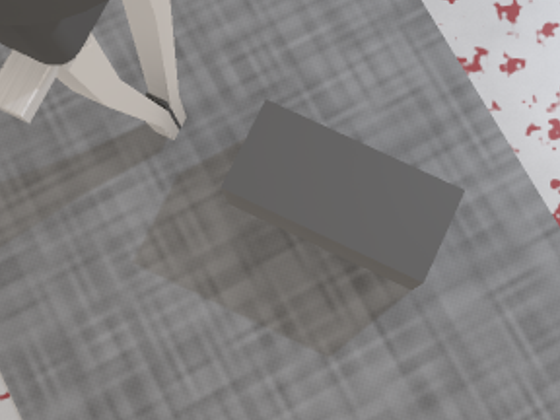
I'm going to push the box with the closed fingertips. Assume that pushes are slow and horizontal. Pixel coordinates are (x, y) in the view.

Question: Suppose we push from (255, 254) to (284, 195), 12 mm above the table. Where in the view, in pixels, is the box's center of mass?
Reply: (341, 197)

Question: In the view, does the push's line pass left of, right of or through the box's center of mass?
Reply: Left of it

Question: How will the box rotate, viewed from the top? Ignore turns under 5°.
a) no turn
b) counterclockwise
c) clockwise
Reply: c
